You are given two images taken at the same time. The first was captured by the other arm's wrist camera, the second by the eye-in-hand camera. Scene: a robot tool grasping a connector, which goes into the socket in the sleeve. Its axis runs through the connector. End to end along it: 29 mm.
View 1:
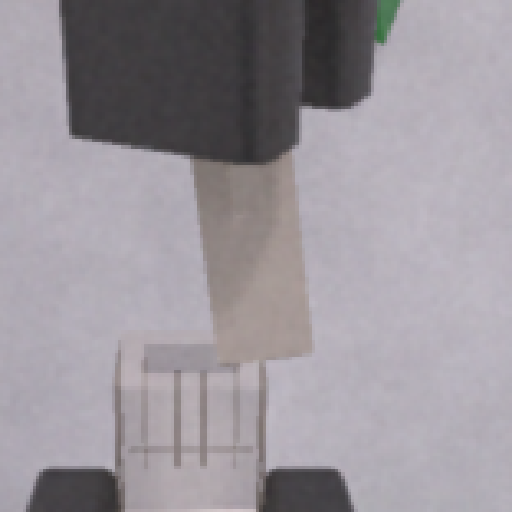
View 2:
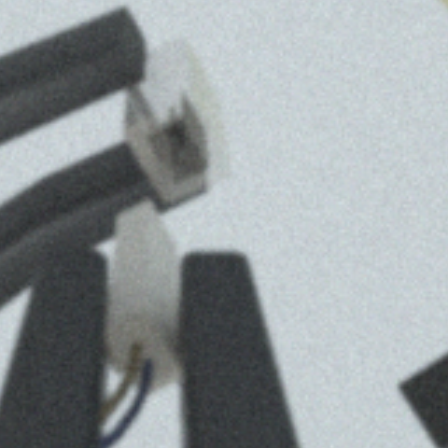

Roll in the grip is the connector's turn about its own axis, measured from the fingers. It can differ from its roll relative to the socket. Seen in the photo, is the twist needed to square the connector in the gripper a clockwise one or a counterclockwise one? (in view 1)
It's a clockwise twist.
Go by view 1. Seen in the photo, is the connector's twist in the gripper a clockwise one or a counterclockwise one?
It's a counterclockwise twist.
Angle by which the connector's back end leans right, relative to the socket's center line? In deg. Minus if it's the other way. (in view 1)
-8
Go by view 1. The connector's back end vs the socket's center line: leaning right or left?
Left
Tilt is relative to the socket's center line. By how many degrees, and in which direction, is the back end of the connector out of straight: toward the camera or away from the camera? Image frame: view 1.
3°, away from the camera
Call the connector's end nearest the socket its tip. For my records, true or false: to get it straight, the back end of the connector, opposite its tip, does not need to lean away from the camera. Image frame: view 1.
True
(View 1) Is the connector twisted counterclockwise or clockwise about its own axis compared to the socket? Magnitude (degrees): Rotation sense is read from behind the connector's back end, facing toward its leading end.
2° counterclockwise
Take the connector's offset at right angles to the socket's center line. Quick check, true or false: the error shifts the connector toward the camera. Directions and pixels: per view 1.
True
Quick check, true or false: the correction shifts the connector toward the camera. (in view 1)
False
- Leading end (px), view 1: (263, 349)
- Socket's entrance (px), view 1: (190, 358)
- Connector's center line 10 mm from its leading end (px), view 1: (250, 238)
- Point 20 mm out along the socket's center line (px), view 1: (190, 154)
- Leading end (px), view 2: (147, 229)
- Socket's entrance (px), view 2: (177, 152)
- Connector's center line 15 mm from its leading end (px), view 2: (145, 285)
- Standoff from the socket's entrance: 5 mm
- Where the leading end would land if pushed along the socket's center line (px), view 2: (147, 208)
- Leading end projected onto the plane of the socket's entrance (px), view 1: (262, 403)
